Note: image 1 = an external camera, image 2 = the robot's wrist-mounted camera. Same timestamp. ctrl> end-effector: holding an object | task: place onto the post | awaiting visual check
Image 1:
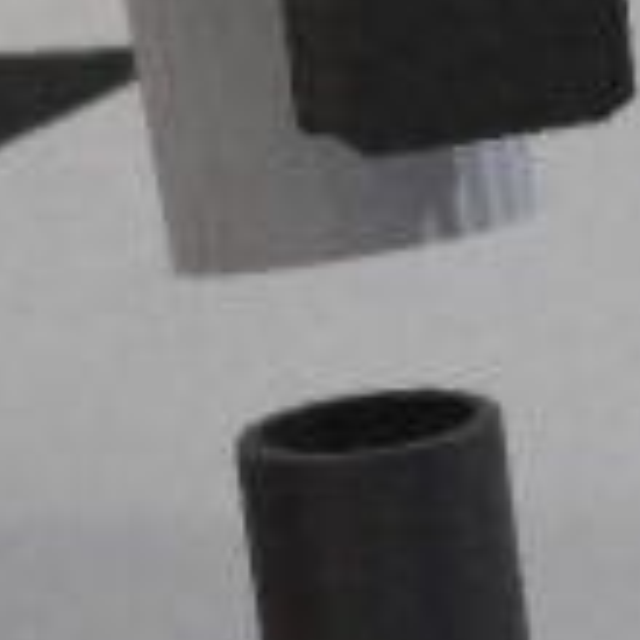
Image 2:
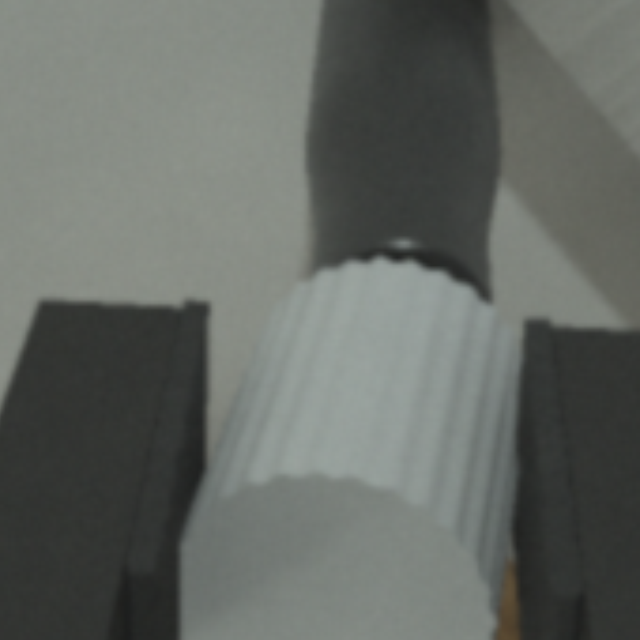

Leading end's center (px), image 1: (359, 240)
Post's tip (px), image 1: (367, 422)
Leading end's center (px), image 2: (389, 383)
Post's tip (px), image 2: (400, 328)
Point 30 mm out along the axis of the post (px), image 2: (395, 606)
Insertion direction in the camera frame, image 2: [0.04, -0.33, 0.94]
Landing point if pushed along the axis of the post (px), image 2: (391, 316)
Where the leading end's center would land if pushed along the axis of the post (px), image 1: (381, 416)

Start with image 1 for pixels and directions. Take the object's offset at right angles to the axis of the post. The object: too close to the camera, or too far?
Too far

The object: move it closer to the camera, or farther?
Closer

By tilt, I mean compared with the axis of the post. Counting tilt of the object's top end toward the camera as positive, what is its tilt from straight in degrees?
-7°

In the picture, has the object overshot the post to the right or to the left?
It has overshot to the right.

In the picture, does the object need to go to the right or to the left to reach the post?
It needs to go to the left.

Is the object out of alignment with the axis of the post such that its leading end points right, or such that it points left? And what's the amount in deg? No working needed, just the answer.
Right, 3 deg

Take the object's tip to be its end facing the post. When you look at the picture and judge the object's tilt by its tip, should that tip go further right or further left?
The tip should go further left.
